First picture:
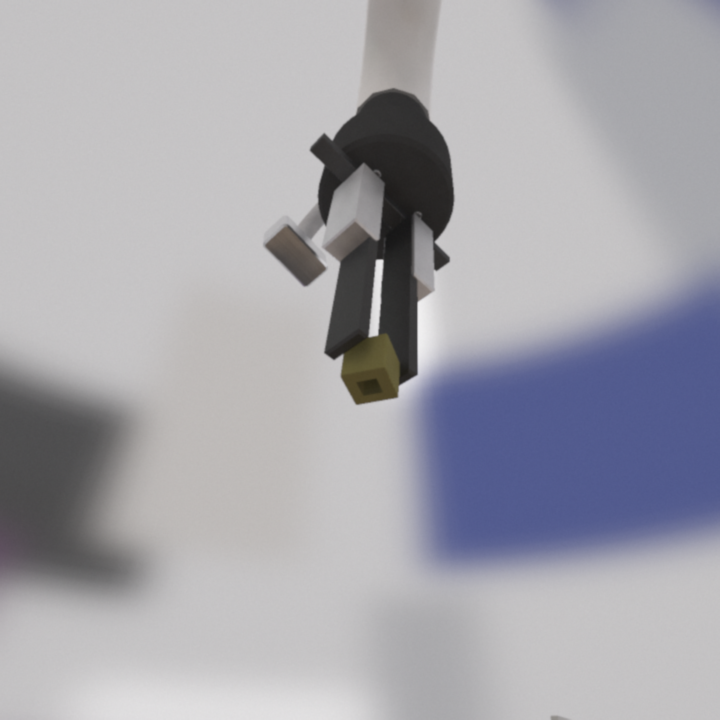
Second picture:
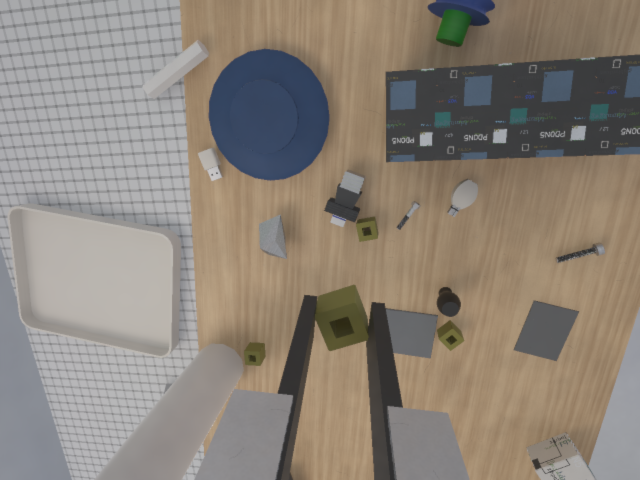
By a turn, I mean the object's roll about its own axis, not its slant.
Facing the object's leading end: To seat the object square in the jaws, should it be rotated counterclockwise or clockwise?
Counterclockwise
